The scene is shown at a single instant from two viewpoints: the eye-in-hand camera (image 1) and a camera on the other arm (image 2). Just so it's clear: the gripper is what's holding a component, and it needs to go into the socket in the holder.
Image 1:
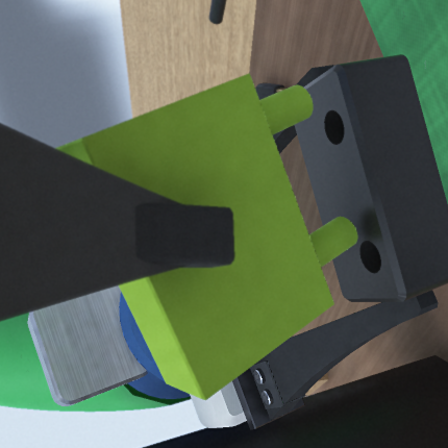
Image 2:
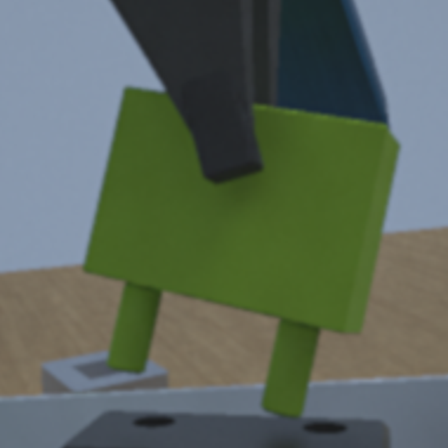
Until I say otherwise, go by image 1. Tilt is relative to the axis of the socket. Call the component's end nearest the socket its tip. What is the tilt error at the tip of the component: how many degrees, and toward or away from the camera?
8° away from the camera
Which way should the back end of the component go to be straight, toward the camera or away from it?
Away from the camera, by 8°.
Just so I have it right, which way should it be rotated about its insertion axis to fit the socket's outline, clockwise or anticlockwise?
Anticlockwise
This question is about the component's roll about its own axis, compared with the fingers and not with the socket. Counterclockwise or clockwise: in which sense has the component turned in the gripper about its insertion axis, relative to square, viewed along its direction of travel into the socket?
Clockwise
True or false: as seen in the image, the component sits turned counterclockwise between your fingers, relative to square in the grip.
False
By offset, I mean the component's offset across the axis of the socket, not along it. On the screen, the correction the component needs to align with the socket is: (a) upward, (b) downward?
(b) downward
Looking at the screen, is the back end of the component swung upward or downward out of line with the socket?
downward
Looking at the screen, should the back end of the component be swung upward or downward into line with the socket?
upward
